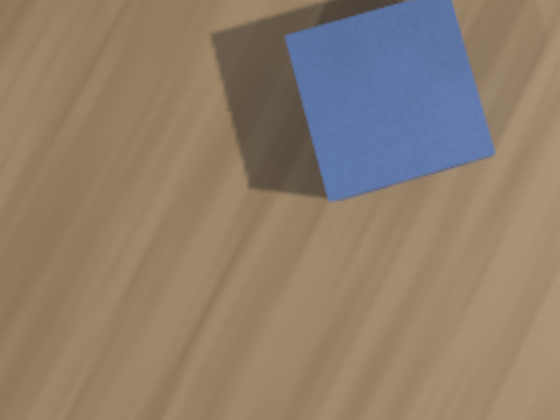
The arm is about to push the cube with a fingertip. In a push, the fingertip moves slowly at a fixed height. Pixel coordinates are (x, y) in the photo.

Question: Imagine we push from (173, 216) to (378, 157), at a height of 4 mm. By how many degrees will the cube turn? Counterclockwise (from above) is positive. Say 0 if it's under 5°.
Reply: 31
